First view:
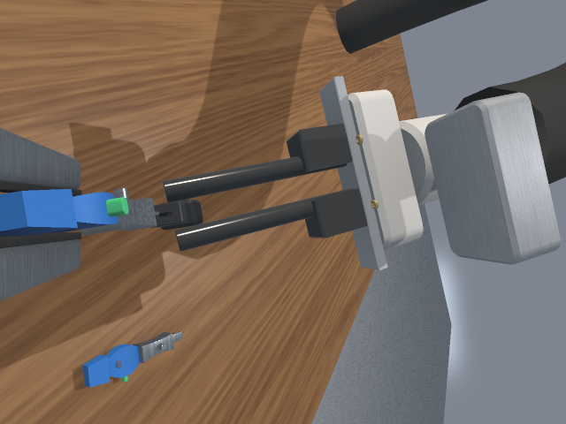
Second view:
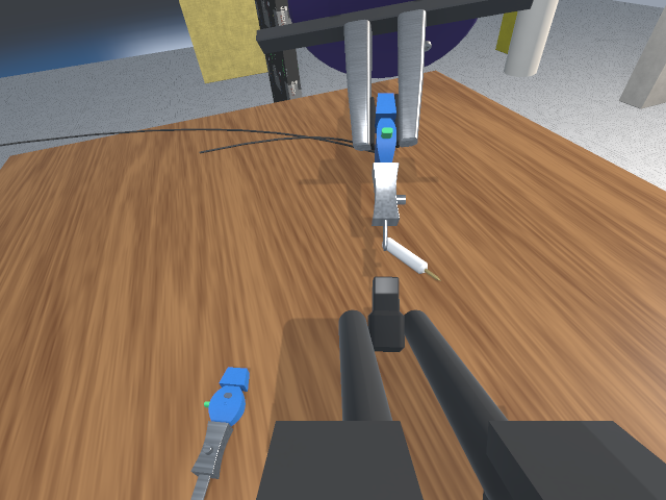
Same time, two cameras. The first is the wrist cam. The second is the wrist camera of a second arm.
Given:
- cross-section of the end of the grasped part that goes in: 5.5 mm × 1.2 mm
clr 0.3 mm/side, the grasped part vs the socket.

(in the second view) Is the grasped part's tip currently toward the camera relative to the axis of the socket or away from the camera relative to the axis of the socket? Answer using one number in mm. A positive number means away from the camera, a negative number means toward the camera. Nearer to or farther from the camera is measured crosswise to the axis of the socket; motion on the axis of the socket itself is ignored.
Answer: 0.1
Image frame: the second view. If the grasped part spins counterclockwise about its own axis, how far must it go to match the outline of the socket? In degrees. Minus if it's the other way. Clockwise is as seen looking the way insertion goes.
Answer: 0
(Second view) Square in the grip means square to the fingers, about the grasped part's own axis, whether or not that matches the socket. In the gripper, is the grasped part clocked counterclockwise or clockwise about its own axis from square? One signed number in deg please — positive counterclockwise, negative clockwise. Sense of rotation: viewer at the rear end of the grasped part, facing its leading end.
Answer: 9
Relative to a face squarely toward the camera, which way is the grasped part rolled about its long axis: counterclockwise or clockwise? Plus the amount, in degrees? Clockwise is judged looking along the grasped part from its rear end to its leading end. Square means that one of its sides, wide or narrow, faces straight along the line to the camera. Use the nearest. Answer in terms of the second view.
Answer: Hard to tell from this view: somewhere between 4 degrees clockwise and 27 degrees counterclockwise. I'd look again from closer, or from another side.
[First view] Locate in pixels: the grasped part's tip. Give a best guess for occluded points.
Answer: (152, 214)
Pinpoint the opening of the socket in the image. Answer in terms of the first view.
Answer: (165, 214)
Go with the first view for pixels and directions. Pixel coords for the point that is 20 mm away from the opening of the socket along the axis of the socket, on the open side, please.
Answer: (139, 214)
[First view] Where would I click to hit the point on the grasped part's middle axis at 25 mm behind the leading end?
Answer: (112, 214)
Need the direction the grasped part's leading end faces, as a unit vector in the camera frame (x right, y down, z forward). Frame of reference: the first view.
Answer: [0.00, 0.00, 1.00]
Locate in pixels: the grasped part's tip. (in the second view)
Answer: (385, 249)
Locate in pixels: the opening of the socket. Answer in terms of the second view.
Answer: (385, 278)
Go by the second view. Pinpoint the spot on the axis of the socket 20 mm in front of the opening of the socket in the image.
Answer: (384, 223)
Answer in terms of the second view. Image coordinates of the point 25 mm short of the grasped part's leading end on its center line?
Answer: (385, 183)
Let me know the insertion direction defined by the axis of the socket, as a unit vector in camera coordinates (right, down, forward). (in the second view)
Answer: [-0.03, 0.98, -0.21]
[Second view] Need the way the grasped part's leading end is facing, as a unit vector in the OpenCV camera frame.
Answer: [-0.03, 0.98, -0.21]
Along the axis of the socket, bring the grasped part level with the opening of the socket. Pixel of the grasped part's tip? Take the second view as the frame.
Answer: (385, 278)
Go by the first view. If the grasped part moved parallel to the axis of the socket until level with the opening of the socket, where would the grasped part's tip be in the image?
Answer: (164, 214)
